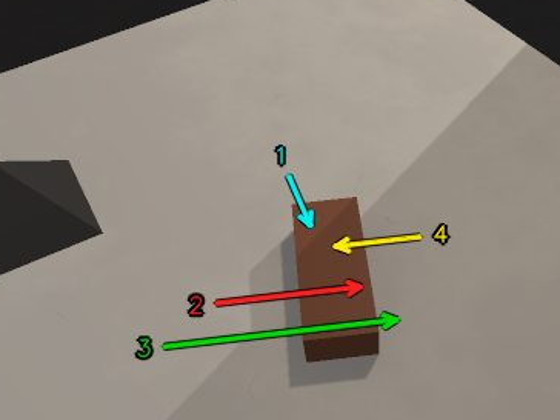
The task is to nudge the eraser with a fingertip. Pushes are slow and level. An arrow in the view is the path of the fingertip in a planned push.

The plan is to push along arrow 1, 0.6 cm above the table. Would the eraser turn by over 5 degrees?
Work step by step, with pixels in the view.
The push goes from (288, 176) to (310, 225).
In the view, it goes mostly down.
The center of mass is at (333, 274).
The push's line passes through the center of mass.
Pushing down, through the center of mass, slides it with almost no turn.
Answer: No
